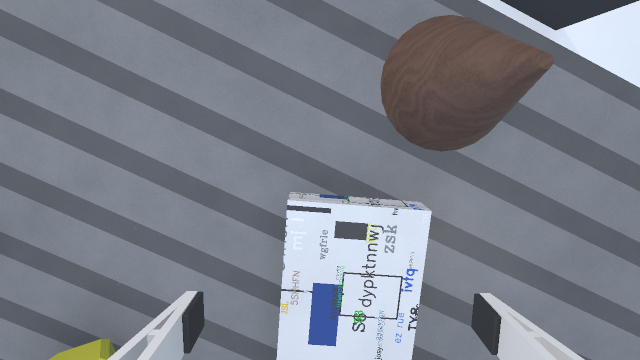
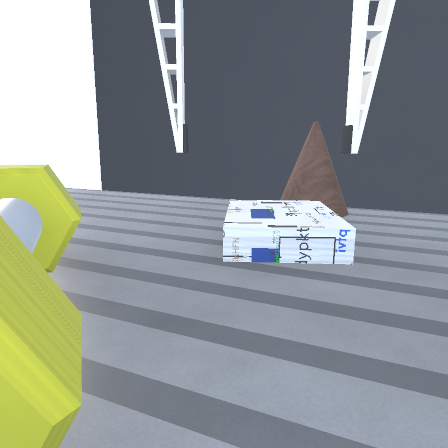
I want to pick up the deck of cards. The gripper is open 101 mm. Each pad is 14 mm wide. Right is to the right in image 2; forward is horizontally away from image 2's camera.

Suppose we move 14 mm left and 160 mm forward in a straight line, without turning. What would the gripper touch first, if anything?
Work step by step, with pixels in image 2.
Path of the gripper's tip: (266, 152) to (236, 149)
Height above the table: 54 mm to 54 mm
After 70 mm, a finger hits the wooden cone at (315, 150).
Answer: The wooden cone
